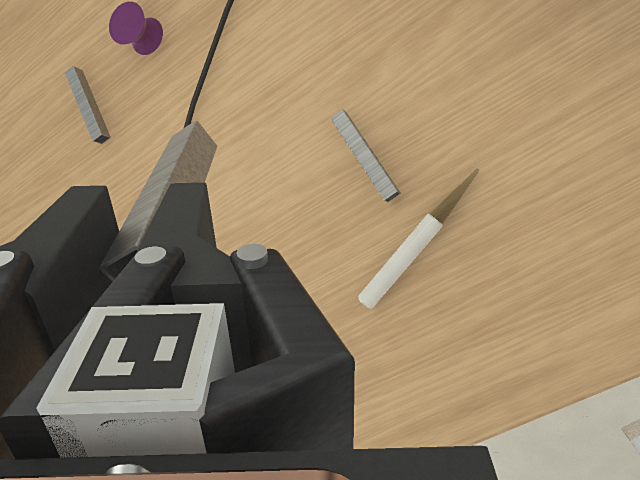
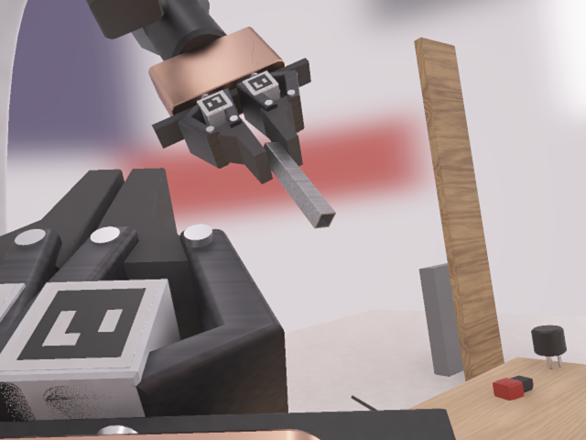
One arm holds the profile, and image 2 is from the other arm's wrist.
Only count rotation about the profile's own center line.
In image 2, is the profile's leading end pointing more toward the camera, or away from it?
Toward

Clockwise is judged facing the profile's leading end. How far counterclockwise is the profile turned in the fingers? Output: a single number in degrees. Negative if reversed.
-30

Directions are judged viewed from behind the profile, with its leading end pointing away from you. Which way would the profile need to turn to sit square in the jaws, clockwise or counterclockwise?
Clockwise

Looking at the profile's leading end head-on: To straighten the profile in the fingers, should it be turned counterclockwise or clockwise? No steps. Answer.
Counterclockwise
